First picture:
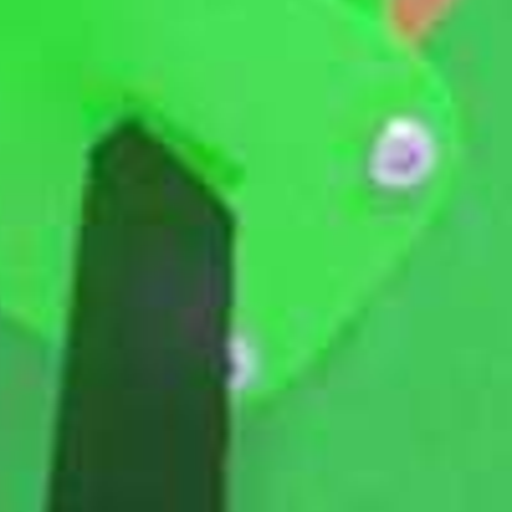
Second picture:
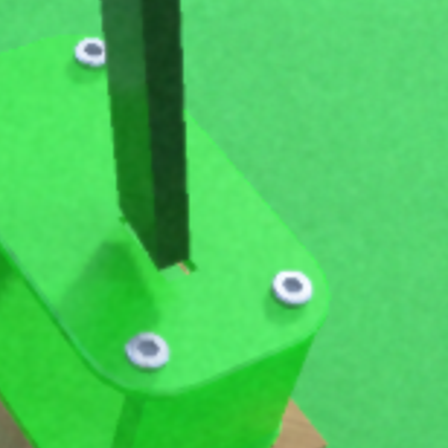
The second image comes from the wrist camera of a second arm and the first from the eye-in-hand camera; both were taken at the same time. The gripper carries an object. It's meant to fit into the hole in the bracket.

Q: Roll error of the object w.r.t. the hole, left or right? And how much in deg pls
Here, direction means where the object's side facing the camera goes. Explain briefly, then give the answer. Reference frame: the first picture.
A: Across its tip, its midline runs from (110, 130) to (215, 228)
Matched to the hole, that would run from (103, 136) to (222, 222)
So it's rolled about 8° right
Final answer: 8° right
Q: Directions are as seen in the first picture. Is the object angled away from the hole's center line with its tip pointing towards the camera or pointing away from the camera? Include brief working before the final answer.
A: Tip at (163, 180)
20 mm back along its center line: (148, 369)
If it were straight, that would be at (212, 334)
The difference has a component of 17.5 px away from the camera
At about 15.67 px/mm, that's 17.5 / 15.67 = 1.1 mm
Its tail end leans asin(1.1 / 20) = 3° that way, so its tip points towards the camera
Final answer: towards
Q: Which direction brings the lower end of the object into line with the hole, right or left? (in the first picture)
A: right
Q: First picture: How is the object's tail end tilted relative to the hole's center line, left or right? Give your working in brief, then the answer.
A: Tip at (163, 180)
20 mm back along its center line: (148, 369)
If it were straight, that would be at (212, 334)
The difference has a component of 71.6 px left
At about 17.89 px/mm, that's 71.6 / 17.89 = 4.0 mm
Its tail end leans asin(4.0 / 20) = 12° that way, so its tip points right
Final answer: left
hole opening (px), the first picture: (167, 153)
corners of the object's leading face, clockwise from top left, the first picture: (88, 147), (132, 113), (237, 212), (193, 245)
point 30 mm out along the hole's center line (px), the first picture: (245, 392)
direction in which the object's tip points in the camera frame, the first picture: [0.05, -0.45, 0.89]
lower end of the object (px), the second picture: (154, 232)
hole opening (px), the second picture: (158, 243)
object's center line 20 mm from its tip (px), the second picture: (145, 107)
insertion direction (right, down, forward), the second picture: [-0.08, 0.64, 0.77]
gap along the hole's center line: 2.3 mm
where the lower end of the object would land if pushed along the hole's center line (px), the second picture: (150, 246)
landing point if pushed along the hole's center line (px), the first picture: (158, 164)
